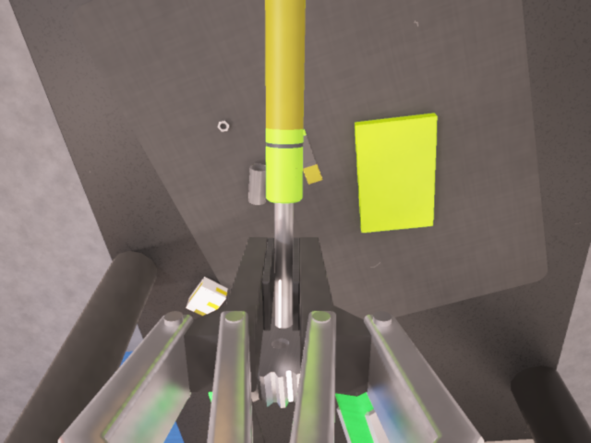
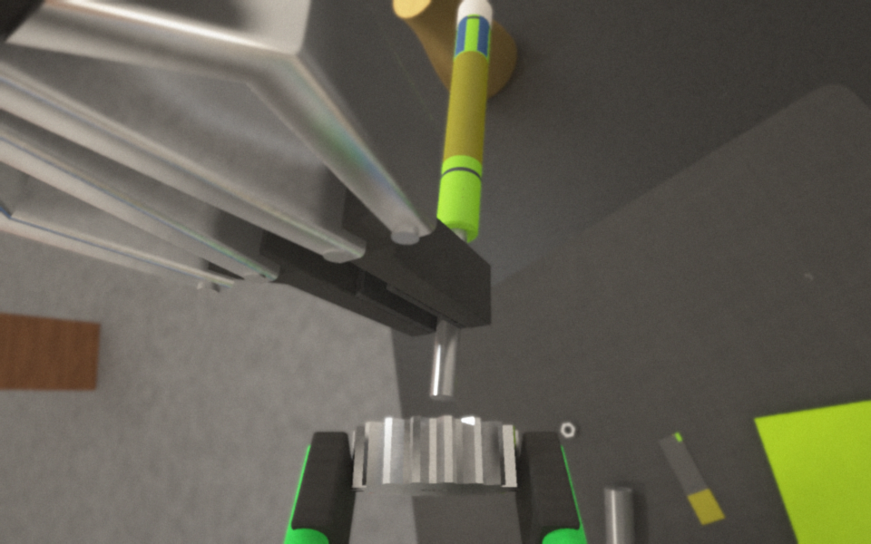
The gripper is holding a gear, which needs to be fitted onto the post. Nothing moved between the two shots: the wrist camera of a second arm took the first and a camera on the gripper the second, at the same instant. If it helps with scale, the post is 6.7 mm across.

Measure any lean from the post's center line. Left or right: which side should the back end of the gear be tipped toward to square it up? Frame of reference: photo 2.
Left
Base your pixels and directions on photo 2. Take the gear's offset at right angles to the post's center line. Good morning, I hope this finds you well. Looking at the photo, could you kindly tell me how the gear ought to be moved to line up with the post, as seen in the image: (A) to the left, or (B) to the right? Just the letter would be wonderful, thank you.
B
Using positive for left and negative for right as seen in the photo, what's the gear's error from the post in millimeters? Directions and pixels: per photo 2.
+1.1 mm
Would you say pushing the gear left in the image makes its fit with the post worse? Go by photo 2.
Yes
